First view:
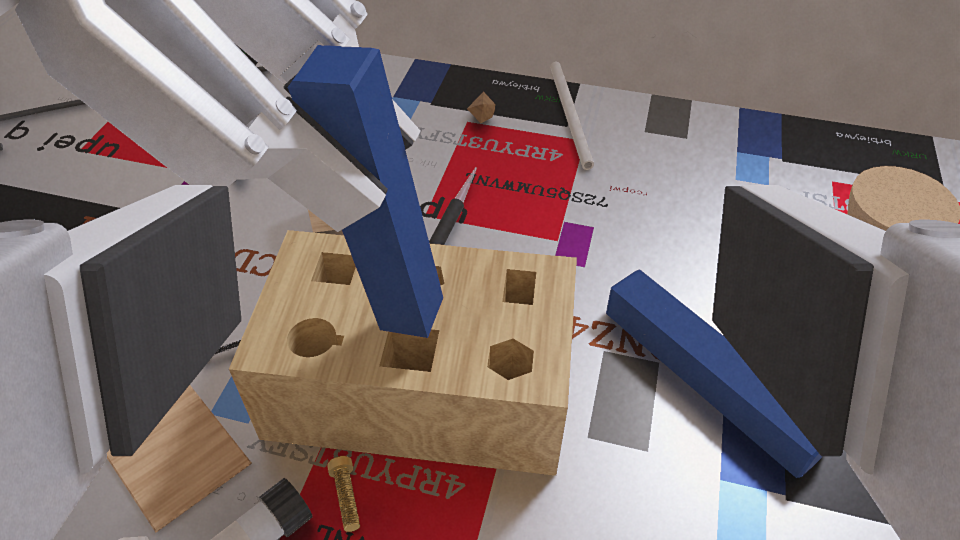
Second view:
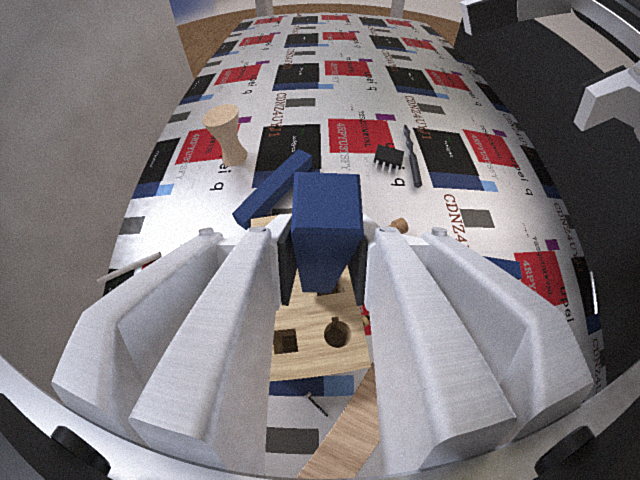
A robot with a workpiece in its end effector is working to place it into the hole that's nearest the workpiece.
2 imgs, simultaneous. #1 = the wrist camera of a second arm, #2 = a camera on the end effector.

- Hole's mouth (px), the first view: x=409, y=347
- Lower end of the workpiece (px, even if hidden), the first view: x=412, y=315
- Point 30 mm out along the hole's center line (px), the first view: x=403, y=294
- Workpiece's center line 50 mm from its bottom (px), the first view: x=381, y=218
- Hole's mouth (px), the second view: x=328, y=281
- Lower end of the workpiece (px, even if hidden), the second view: x=316, y=279
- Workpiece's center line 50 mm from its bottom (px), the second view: x=319, y=258
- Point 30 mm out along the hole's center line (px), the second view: x=330, y=265
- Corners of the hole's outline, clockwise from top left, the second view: x=313, y=270, x=339, y=266, x=344, y=292, x=317, y=296
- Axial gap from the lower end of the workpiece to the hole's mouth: 8.5 mm
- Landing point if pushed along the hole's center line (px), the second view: x=317, y=282
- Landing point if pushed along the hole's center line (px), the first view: x=414, y=330
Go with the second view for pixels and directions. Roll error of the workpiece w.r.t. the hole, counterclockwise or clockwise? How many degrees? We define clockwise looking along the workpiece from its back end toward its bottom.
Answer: Clockwise, 8°
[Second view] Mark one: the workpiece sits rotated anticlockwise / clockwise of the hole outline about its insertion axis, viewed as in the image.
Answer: clockwise
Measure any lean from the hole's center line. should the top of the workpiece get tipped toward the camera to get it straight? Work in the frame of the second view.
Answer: no
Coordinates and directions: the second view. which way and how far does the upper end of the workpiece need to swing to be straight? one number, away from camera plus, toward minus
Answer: +7°
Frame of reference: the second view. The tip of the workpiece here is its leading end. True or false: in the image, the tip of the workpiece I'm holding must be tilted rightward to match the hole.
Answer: True
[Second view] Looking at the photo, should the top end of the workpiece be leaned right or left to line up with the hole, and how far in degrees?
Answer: Left, 3°
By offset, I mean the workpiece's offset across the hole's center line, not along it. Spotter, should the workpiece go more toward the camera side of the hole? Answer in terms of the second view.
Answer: No
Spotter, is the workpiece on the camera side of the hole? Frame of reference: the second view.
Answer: Yes
